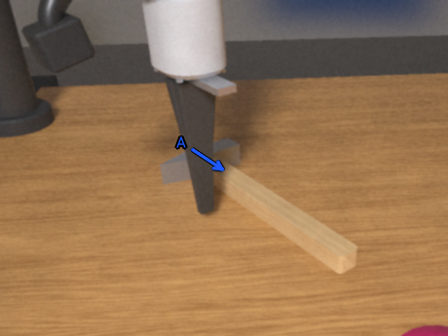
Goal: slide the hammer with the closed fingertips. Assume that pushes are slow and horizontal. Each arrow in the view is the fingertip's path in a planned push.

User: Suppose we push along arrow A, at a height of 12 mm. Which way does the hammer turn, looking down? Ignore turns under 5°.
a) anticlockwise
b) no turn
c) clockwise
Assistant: b
